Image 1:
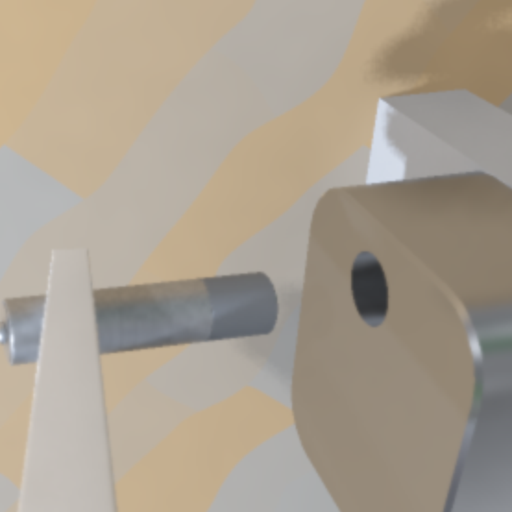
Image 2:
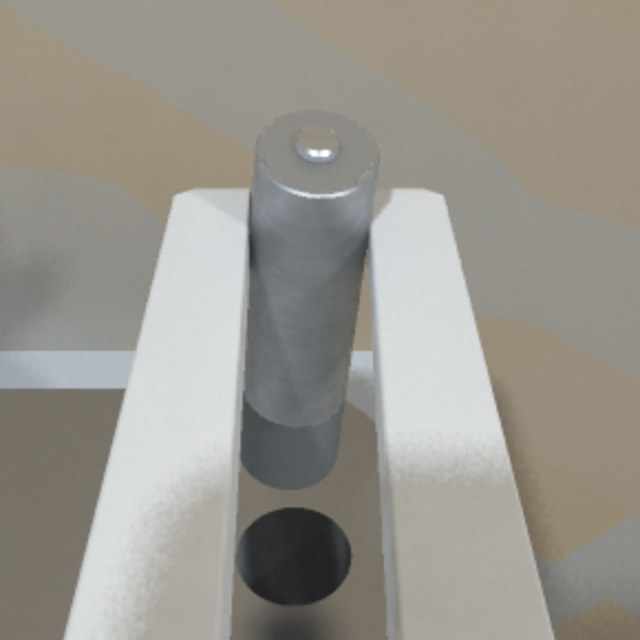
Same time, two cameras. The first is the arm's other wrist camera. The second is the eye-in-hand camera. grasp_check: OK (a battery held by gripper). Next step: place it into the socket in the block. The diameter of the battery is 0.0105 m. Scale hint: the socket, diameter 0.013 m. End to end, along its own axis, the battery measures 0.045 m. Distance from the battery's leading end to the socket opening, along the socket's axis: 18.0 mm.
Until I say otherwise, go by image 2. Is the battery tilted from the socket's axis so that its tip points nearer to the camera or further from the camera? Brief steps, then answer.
Tip at (287, 449)
30 mm back along its center line: (306, 259)
If it were straight, that would be at (284, 244)
The difference has a component of 15.2 px nearer to the camera
At about 7.75 px/mm, that's 15.2 / 7.75 = 2.0 mm
Its tail end leans asin(2.0 / 30) = 4° that way, so its tip points further from the camera
Answer: Further

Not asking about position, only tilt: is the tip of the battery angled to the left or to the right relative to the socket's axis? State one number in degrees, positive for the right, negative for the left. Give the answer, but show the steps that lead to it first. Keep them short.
Tip at (287, 449)
30 mm back along its center line: (306, 259)
If it were straight, that would be at (284, 244)
The difference has a component of 21.6 px to the right
At about 11.01 px/mm, that's 21.6 / 11.01 = 2.0 mm
Its tail end leans asin(2.0 / 30) = 4° that way, so its tip points to the left
Answer: -4

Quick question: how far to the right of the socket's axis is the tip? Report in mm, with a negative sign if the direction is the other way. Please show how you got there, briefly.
Tip at (287, 449), socket at (293, 555)
Gap along the axis ≈ 18.0 mm
Pushed straight in, it lands at (289, 548)
Its miss has a component of 4.4 px to the left
Scale that way ≈ 8.89 px/mm
Offset = 4.4 / 8.89 = 0.5 mm
Answer: -0.5
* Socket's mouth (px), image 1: (368, 289)
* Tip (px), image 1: (265, 302)
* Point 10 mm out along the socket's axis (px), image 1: (312, 296)
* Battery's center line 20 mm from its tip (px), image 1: (151, 315)
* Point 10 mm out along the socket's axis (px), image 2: (293, 501)
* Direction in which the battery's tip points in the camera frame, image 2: [-0.07, 0.70, 0.71]
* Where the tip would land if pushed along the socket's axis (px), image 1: (366, 289)
